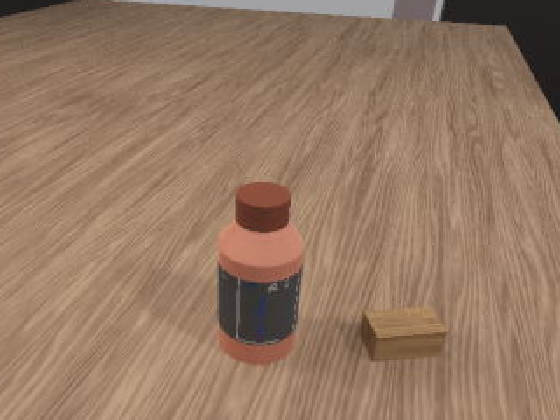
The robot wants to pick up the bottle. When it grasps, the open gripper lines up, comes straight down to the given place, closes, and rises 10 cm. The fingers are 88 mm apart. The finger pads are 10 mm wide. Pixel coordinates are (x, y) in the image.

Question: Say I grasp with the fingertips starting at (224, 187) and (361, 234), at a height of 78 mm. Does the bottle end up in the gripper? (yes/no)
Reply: no
